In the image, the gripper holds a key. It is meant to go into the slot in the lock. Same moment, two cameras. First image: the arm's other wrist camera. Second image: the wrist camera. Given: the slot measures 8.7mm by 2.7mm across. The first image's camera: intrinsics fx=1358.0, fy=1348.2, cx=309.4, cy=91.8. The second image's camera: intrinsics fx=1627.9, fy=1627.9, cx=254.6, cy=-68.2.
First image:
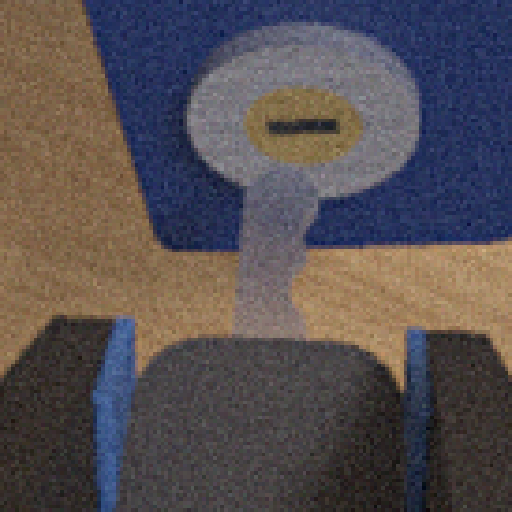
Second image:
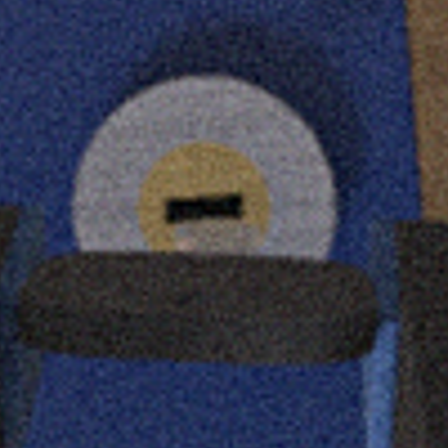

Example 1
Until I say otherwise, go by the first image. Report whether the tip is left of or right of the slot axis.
Left

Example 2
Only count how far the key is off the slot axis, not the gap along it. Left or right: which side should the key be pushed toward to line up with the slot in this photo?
right

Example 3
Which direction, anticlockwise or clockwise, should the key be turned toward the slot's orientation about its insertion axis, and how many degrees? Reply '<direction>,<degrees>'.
anticlockwise,6

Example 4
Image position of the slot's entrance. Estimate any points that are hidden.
[302, 126]

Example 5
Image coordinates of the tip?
[283, 173]

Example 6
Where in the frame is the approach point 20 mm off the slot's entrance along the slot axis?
[295, 261]

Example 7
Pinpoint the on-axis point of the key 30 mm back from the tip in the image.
[268, 404]

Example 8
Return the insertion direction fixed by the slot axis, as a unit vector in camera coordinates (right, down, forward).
[0.04, -0.73, 0.68]

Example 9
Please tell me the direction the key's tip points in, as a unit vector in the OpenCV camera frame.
[0.04, -0.73, 0.68]

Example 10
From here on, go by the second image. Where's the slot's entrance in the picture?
[204, 208]

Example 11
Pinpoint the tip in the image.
[218, 232]

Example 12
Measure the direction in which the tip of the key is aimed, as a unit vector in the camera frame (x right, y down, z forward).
[0.01, 0.03, 1.00]

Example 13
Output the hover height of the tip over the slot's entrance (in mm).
8.5 mm

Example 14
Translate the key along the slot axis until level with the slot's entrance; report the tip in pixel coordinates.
[221, 220]

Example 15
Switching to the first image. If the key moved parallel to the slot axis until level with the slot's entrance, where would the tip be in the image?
[287, 119]
